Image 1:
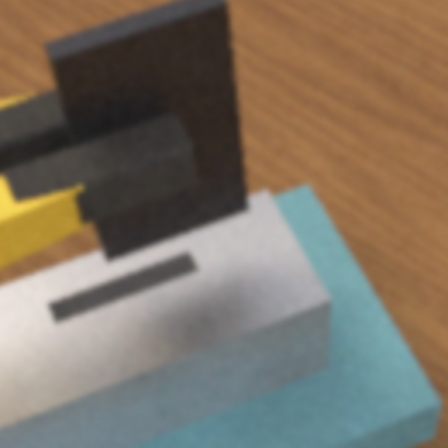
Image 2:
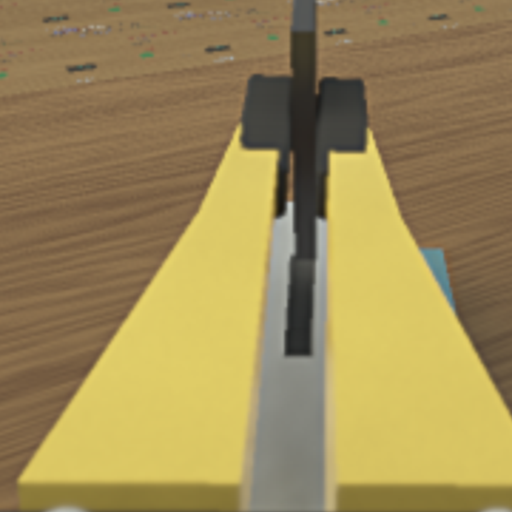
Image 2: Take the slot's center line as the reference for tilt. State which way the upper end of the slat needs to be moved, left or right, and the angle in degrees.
Right, 3 degrees

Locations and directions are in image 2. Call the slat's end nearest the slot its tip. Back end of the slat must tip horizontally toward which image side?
Right

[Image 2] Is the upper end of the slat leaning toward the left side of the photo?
Yes

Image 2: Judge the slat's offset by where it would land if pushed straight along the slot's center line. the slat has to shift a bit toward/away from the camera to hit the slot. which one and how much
toward, 11.5 mm

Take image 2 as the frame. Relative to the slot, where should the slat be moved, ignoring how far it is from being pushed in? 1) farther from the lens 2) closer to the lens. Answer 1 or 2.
2

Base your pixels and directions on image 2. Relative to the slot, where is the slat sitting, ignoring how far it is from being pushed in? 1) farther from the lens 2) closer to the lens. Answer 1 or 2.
1
